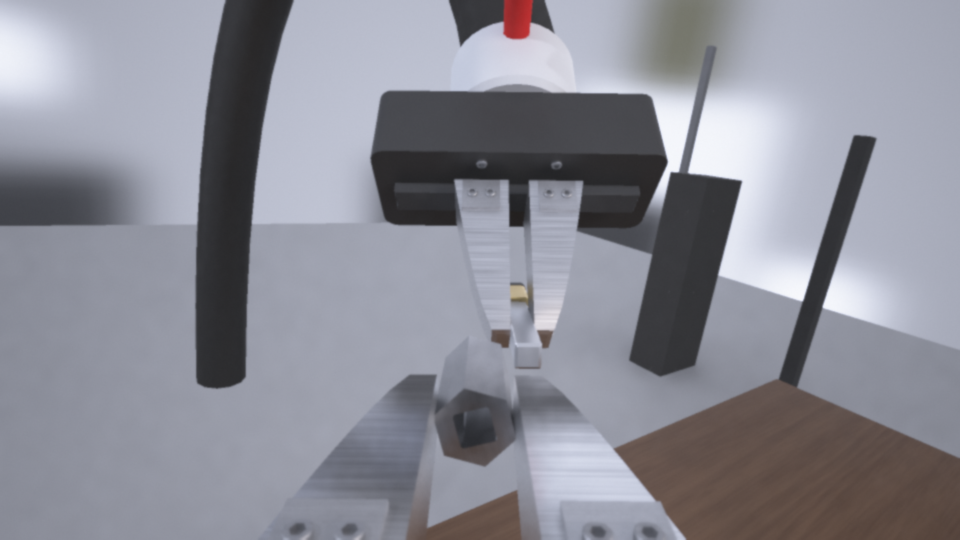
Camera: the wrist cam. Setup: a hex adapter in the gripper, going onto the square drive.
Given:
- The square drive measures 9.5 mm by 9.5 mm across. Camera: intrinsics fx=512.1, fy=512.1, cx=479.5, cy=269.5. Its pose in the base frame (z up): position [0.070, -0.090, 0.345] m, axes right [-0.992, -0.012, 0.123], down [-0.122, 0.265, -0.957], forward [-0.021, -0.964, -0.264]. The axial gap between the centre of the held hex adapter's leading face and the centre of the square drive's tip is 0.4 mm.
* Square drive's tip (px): (528, 357)
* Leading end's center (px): (477, 365)
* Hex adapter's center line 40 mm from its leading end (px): (475, 418)
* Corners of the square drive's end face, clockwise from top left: (517, 346), (540, 346), (539, 367), (516, 367)
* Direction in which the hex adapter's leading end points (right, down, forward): [0.01, -0.18, 0.98]
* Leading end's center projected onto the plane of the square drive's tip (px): (477, 365)
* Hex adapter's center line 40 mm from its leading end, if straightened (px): (476, 418)
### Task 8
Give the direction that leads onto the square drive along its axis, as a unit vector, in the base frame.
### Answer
[0.00, -1.00, -0.09]
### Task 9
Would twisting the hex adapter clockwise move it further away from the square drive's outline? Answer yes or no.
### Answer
No
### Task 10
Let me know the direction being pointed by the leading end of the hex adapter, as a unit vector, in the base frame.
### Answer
[-0.01, -1.00, -0.09]
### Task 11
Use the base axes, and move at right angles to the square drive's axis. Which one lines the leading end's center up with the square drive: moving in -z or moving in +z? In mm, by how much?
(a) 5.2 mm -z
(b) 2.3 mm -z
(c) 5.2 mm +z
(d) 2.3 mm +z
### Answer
c
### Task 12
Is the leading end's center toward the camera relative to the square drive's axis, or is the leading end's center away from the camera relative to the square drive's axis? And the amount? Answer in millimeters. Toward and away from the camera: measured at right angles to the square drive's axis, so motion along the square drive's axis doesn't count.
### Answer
Away, 0.8 mm
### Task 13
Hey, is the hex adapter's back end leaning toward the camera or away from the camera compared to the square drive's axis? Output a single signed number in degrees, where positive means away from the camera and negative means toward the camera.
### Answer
0
